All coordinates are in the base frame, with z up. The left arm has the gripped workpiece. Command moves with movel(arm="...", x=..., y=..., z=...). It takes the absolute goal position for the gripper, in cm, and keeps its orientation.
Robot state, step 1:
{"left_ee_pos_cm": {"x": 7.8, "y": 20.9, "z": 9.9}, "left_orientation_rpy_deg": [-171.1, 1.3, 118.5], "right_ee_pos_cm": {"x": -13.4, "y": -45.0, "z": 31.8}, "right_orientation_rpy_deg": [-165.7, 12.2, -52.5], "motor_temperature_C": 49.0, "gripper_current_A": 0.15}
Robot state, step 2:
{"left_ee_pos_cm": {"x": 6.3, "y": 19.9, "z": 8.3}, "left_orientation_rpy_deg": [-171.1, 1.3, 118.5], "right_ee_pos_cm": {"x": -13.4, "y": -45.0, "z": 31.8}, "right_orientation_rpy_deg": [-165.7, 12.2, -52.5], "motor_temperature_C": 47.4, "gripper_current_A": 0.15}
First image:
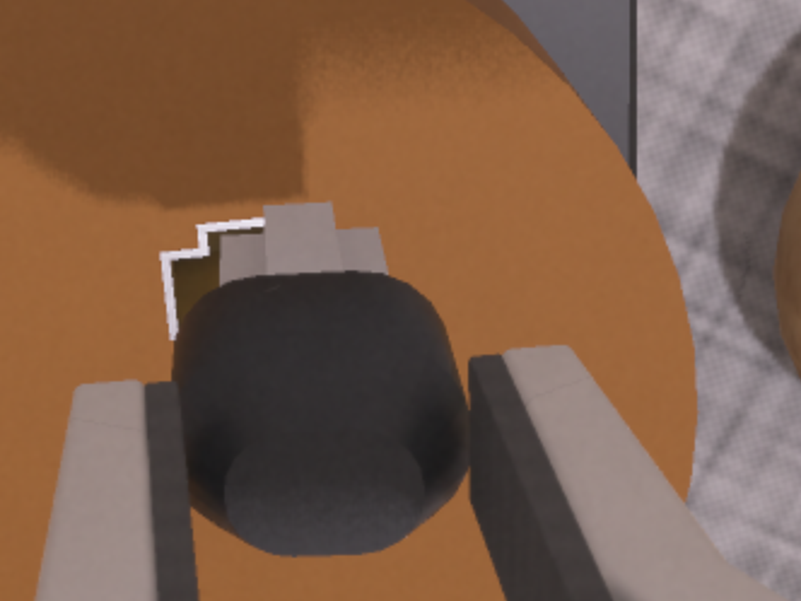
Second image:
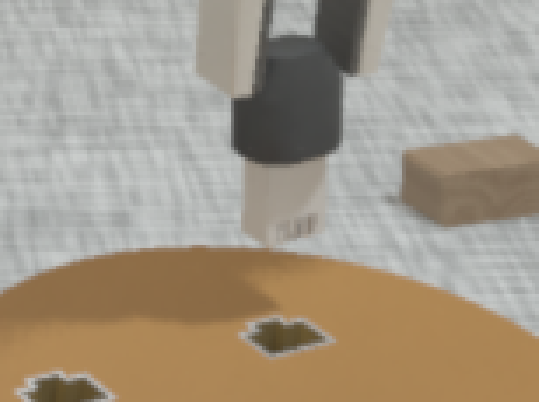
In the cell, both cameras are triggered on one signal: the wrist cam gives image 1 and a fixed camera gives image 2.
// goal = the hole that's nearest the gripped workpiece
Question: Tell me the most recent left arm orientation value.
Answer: [-171.1, 1.3, 118.5]
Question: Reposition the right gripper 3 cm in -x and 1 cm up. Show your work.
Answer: Now at {"x": -13.4, "y": -45.0, "z": 31.8}
Move by {"x": -3.0, "y": 0.0, "z": 1.0}
x: -13.4 - 3.0 = -16.4
y: -45.0 + 0.0 = -45.0
z: 31.8 + 1.0 = 32.8
So: movel(arm="right", x=-16.4, y=-45.0, z=32.8)
